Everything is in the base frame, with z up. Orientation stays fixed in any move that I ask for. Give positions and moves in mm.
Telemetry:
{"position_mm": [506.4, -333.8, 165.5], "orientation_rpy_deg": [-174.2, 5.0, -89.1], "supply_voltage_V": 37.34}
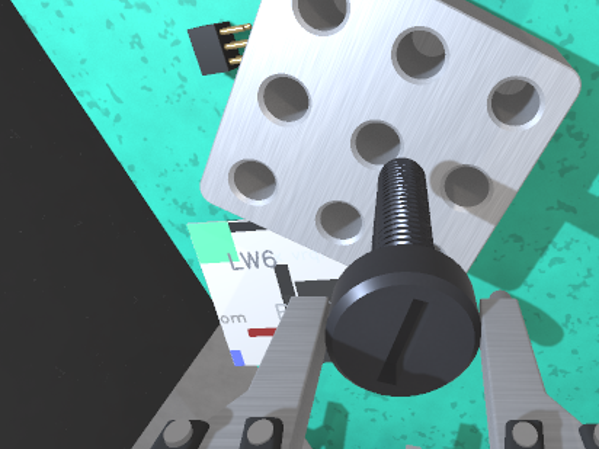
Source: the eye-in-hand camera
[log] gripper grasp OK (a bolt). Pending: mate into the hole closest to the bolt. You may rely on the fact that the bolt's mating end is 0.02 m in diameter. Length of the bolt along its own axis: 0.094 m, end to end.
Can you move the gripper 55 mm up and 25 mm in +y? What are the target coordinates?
[506.4, -308.8, 220.5]
